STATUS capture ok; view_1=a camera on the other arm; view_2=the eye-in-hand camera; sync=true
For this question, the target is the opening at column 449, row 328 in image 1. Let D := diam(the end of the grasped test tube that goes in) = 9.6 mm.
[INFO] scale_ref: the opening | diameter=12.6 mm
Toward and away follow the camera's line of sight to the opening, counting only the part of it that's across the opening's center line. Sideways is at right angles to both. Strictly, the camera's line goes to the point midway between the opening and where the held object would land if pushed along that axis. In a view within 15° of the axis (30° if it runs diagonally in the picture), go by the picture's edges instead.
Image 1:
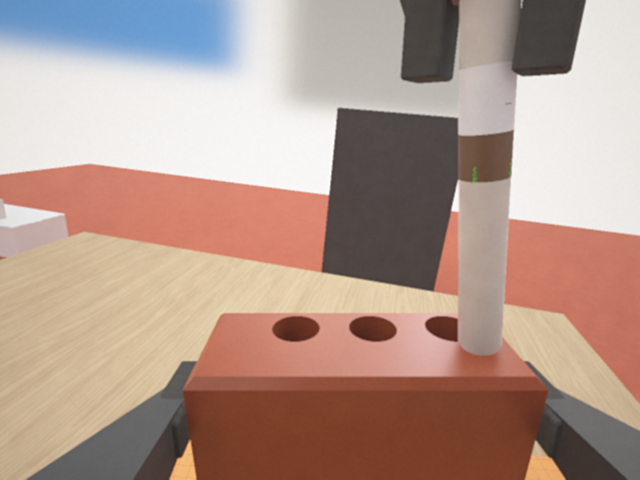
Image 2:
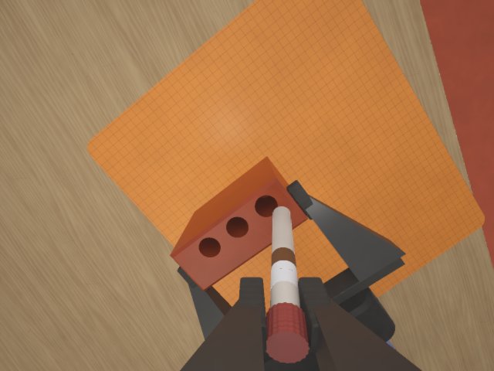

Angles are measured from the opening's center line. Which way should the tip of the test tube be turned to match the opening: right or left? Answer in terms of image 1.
Left

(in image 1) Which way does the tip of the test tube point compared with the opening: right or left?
Right

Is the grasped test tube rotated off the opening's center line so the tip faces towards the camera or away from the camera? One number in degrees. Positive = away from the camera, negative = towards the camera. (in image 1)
5

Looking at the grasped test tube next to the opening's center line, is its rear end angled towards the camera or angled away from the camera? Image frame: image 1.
towards

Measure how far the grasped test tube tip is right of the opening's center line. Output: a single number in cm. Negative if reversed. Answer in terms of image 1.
0.73

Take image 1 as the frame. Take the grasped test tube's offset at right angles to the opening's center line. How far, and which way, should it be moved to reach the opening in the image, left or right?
7.3 mm left

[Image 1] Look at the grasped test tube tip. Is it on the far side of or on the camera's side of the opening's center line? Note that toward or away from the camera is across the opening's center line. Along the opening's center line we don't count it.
camera's side

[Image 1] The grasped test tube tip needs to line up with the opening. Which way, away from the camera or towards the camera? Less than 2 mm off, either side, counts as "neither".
away
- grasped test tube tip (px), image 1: [479, 343]
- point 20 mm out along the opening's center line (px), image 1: [459, 257]
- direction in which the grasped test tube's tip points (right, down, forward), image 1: [0.14, 0.93, 0.35]
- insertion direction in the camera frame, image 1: [0.00, 0.94, 0.33]
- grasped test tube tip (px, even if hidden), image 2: [281, 213]
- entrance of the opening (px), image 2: [266, 206]
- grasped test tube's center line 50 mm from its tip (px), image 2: [283, 272]
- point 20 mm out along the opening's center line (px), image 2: [268, 219]
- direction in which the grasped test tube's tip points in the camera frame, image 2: [0.11, -0.37, 0.92]
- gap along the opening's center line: 0.07 cm
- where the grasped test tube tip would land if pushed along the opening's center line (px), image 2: [281, 213]
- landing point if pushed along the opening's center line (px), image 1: [478, 346]

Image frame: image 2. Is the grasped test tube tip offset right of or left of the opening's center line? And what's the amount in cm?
right, 0.71 cm

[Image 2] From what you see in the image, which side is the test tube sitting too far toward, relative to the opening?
The right
